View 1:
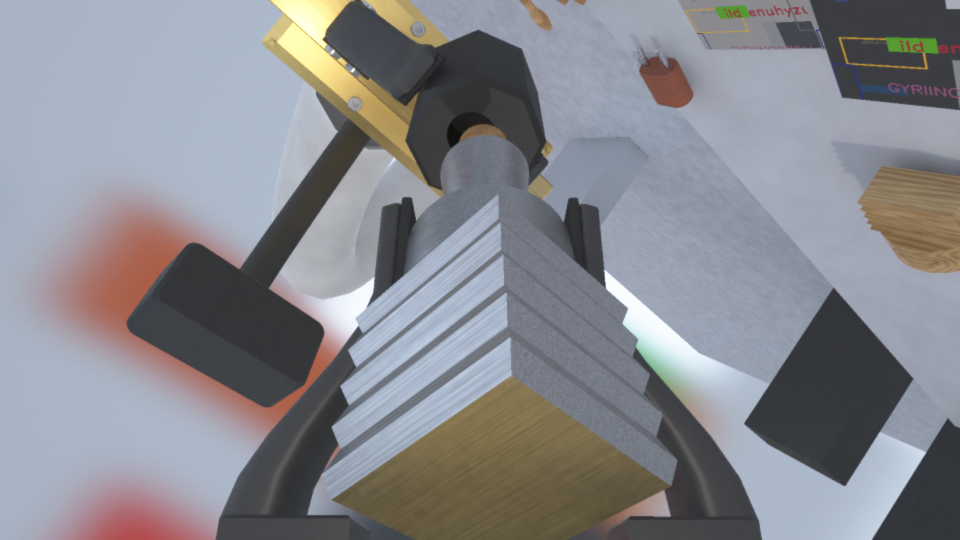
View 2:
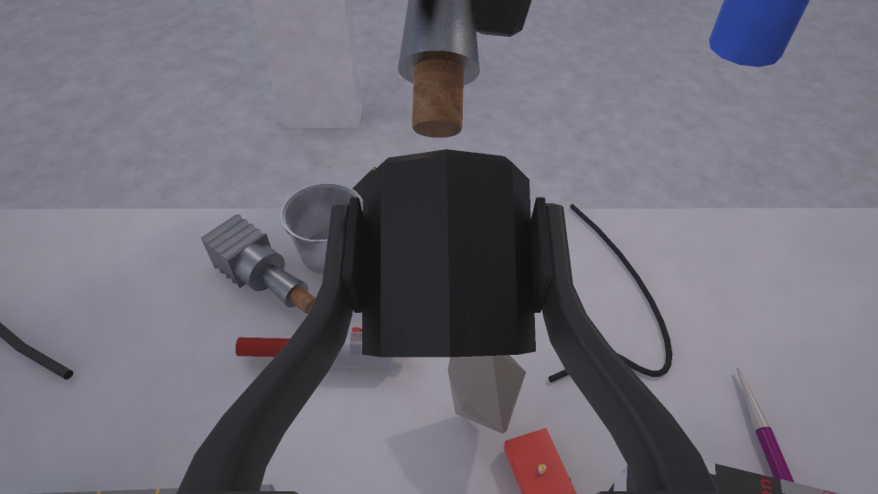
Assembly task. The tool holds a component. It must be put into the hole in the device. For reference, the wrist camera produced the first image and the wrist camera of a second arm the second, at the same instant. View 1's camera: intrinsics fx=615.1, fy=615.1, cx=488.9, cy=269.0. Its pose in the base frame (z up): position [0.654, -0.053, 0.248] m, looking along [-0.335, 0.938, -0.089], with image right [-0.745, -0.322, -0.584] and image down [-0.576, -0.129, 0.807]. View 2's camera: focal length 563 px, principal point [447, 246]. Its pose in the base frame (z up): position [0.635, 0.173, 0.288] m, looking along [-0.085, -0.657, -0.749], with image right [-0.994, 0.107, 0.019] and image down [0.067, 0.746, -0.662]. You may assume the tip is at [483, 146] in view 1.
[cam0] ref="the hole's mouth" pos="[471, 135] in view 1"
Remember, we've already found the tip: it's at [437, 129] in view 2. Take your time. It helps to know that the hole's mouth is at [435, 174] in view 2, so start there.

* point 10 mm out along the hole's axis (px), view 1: [470, 154]
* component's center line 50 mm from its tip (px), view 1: [491, 293]
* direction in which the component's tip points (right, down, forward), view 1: [-0.03, -0.61, 0.79]
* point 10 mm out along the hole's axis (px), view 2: [434, 127]
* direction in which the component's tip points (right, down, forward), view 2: [-0.03, 0.99, -0.15]
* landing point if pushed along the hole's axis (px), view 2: [437, 178]
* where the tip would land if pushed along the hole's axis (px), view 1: [483, 126]
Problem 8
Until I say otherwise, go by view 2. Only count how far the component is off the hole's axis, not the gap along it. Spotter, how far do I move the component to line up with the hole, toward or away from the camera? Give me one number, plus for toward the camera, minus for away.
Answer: +3.6 mm
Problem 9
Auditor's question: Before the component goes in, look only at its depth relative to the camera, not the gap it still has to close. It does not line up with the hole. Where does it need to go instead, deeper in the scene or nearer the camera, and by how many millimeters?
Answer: Nearer the camera, 3.6 mm
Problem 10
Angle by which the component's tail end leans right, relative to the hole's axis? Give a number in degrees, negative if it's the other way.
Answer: +3
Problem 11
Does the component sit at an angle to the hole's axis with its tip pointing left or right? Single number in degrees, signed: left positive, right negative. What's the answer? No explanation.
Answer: +3
